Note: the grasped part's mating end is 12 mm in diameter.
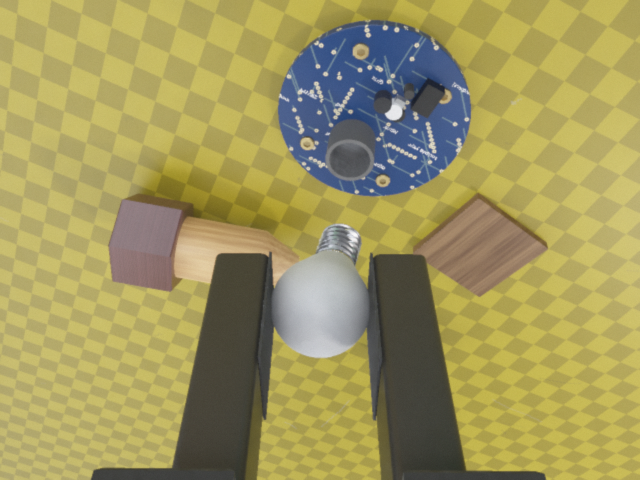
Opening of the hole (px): (349, 160)
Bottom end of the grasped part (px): (342, 237)
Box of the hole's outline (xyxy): [329, 143, 370, 177]
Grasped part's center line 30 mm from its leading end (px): (317, 314)
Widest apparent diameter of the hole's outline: 41 px
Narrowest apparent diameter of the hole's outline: 34 px
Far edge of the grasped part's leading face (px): (340, 252)
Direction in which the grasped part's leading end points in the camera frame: [0.23, -0.66, 0.72]
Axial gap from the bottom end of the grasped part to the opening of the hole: 35.0 mm
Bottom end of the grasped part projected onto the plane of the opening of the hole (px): (350, 170)
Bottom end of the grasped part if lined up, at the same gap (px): (341, 228)
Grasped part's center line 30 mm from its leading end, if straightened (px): (332, 314)
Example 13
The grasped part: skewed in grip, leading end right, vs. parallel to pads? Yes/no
Yes
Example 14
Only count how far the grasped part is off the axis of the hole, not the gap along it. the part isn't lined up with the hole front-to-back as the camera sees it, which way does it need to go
forward, toward the camera
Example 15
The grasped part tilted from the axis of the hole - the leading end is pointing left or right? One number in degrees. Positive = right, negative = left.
7
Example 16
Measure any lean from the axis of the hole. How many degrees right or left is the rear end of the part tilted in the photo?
7° left.
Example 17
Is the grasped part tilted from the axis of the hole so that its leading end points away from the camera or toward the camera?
Toward
